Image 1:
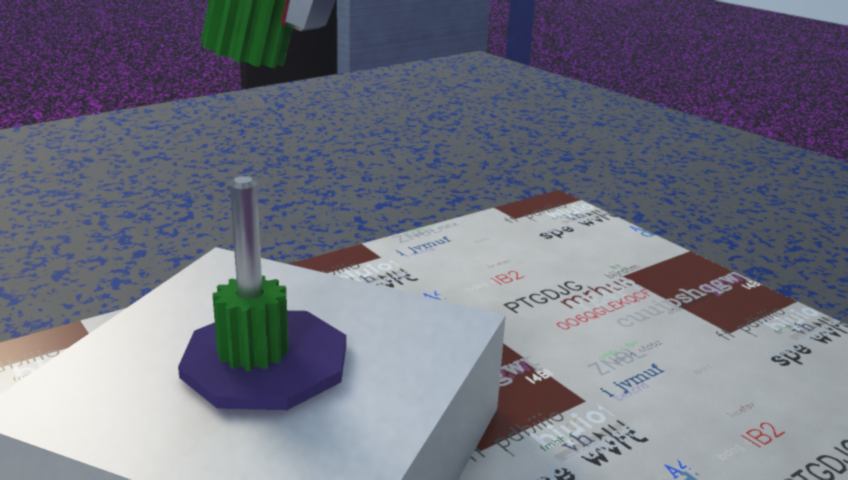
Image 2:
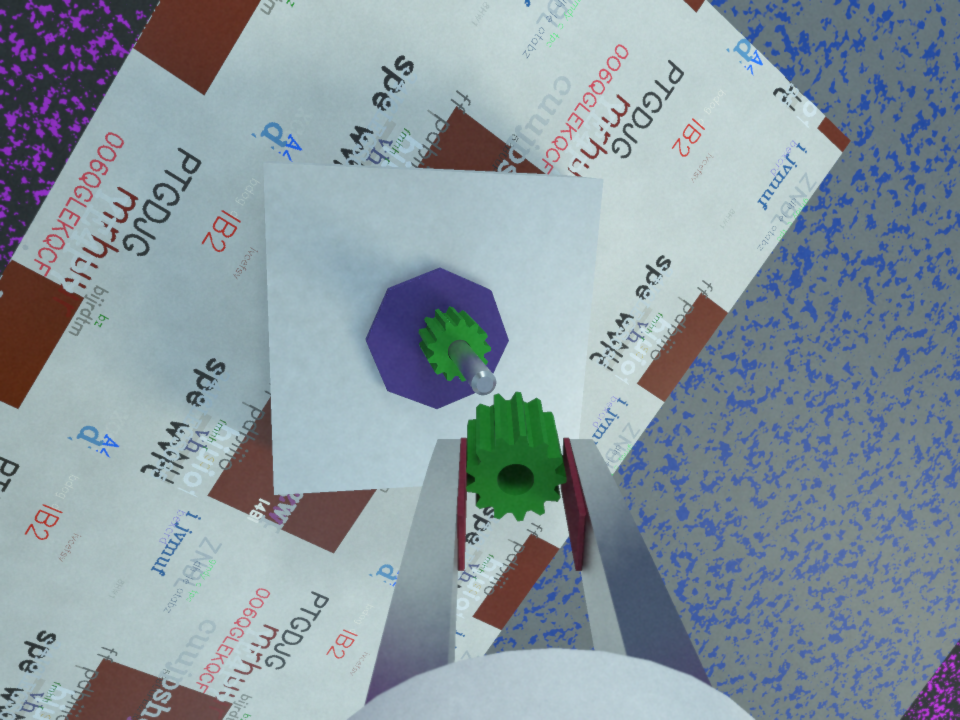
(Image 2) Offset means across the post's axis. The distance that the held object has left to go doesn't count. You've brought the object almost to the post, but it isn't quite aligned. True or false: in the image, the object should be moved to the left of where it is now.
False

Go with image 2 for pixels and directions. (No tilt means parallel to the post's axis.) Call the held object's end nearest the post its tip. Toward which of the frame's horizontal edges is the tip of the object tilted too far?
Toward the top edge

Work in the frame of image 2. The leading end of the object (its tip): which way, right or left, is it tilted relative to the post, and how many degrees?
Right, 13.3°

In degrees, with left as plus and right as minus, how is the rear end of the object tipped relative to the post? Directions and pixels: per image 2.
+13.3°

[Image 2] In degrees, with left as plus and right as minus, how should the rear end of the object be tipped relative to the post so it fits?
-13.3°
